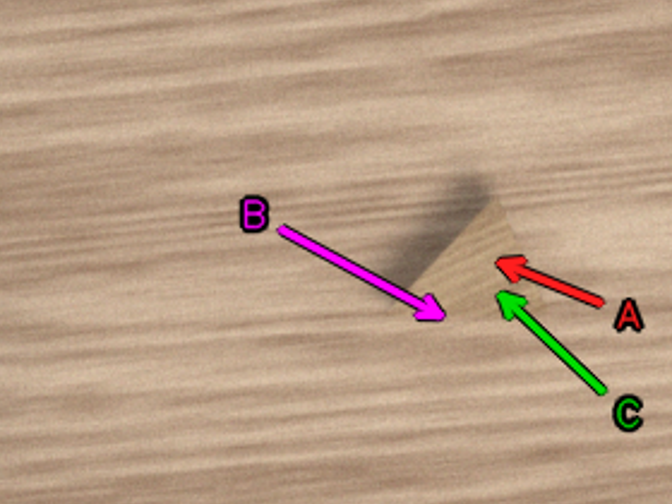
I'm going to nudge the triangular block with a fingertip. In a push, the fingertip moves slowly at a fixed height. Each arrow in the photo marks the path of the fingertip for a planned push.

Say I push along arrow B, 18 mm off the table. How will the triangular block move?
It slides, and turns counterclockwise by about 50° (seen from above).
